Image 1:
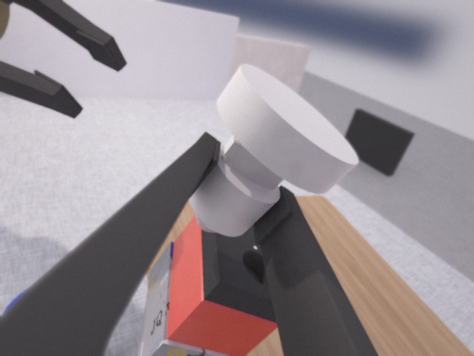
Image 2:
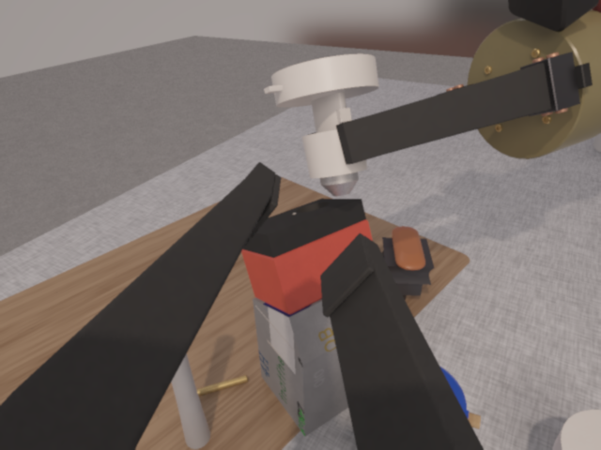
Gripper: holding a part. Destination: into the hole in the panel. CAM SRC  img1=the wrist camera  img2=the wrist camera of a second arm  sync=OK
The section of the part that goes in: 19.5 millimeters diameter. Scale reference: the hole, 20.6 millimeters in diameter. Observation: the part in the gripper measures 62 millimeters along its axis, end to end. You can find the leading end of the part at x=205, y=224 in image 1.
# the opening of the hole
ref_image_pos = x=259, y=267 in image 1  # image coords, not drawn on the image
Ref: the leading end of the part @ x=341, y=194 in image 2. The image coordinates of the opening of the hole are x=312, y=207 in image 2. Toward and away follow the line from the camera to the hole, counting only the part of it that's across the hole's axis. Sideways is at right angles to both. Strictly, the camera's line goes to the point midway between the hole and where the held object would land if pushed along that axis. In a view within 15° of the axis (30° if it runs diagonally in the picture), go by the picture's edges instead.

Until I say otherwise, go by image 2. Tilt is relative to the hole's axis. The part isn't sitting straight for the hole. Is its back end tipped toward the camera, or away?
Away

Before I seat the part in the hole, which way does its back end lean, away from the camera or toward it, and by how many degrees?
Away from the camera, by 2 degrees.

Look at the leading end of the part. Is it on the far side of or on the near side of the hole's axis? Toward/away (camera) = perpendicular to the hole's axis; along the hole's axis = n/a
near side

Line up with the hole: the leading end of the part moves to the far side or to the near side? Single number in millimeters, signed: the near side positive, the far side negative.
-32

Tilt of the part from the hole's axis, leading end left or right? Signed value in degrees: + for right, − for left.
-5
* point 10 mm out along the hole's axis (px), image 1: x=272, y=254
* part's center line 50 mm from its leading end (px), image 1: x=278, y=138
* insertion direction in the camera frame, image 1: [-0.57, 0.73, 0.37]
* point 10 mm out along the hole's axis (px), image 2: x=308, y=190
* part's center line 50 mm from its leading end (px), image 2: x=326, y=94
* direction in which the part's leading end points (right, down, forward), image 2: [0.16, 0.97, 0.17]
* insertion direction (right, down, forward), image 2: [0.25, 0.95, 0.21]
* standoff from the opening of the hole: 8 mm
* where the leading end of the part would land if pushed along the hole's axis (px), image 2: x=345, y=210
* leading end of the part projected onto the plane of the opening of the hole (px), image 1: x=195, y=236

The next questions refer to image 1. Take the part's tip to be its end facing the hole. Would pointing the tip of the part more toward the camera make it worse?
No

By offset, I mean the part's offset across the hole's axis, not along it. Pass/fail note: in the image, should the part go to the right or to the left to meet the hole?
To the right

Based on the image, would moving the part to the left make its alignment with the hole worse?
Yes
